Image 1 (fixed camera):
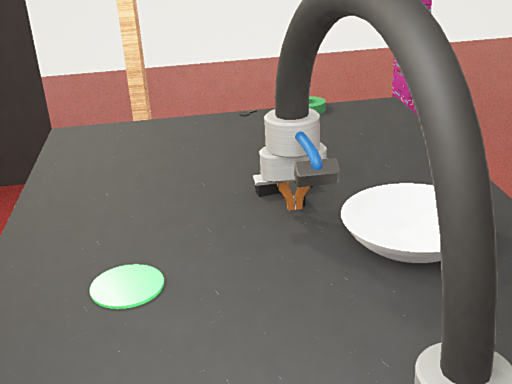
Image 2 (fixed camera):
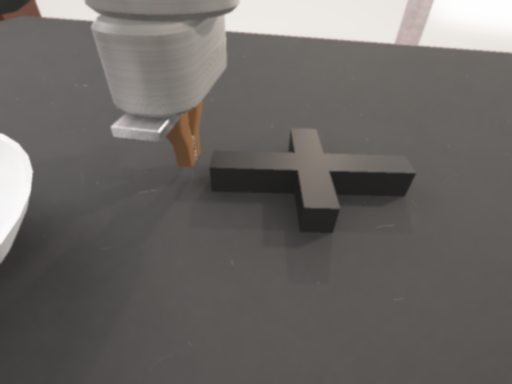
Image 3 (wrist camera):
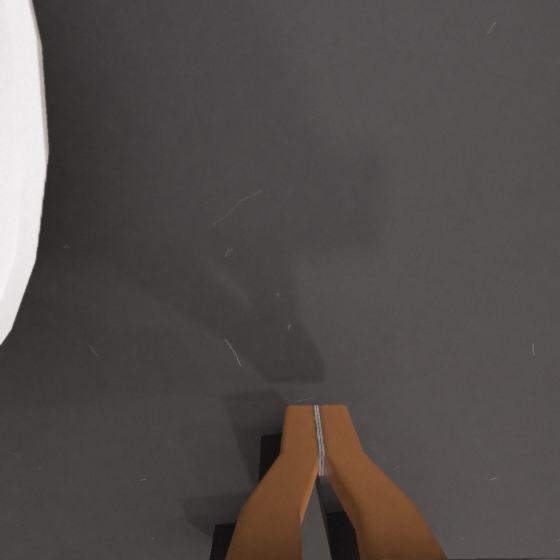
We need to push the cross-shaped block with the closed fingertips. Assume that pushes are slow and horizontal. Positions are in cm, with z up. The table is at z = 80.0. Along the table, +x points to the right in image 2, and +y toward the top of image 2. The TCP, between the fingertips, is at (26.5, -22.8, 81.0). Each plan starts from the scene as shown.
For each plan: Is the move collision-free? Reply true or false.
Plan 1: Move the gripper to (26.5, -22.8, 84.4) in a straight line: true
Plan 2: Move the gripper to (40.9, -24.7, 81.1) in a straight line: false
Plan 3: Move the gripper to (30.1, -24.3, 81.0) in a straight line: false
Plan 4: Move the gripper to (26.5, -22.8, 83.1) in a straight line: true
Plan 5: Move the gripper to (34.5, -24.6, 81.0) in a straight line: false
